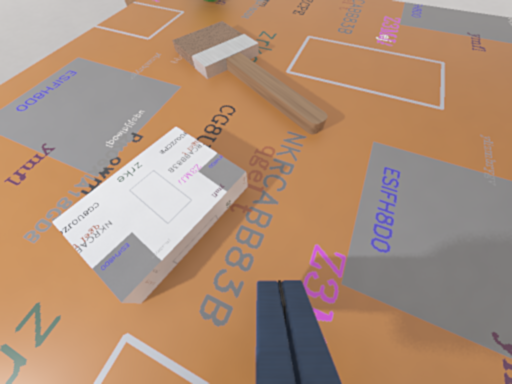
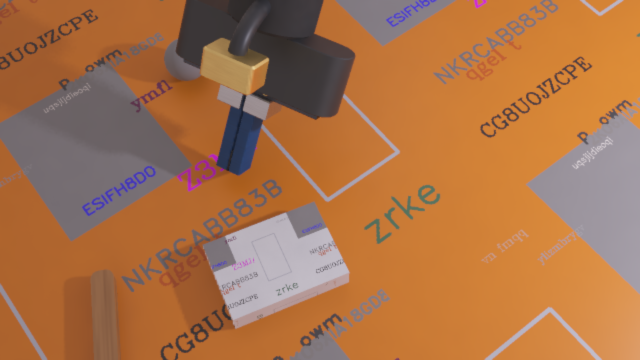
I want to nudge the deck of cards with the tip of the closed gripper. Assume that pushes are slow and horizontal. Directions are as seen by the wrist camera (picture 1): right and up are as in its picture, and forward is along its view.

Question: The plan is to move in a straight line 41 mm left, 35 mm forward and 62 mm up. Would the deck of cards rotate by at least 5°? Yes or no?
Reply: Yes
